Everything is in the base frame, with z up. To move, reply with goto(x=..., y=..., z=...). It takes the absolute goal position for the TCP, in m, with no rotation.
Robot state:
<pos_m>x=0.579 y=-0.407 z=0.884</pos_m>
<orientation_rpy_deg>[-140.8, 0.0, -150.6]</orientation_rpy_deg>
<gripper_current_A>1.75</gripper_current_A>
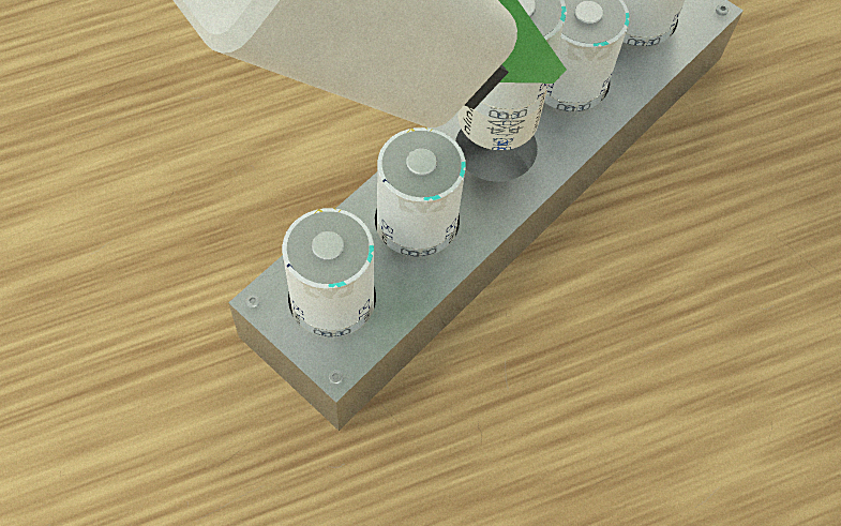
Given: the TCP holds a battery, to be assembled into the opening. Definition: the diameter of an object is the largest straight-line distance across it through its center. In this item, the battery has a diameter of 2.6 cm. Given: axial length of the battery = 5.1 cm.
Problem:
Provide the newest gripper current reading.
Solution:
1.75 A
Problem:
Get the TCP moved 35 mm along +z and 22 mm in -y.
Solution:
goto(x=0.579, y=-0.429, z=0.919)
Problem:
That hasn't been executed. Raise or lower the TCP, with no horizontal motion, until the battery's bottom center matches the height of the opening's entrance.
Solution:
goto(x=0.579, y=-0.407, z=0.869)
